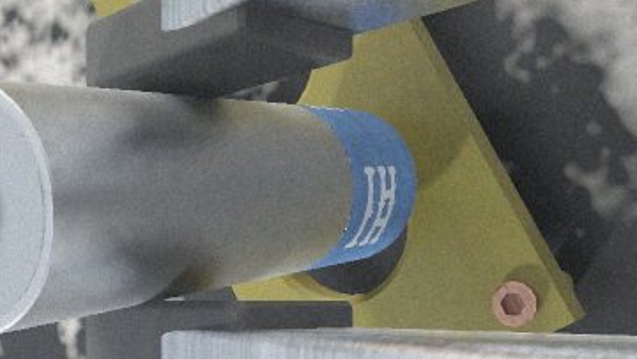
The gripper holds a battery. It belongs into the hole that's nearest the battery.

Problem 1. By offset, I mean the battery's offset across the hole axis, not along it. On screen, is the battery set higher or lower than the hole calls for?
higher

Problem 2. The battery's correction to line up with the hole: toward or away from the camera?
Away
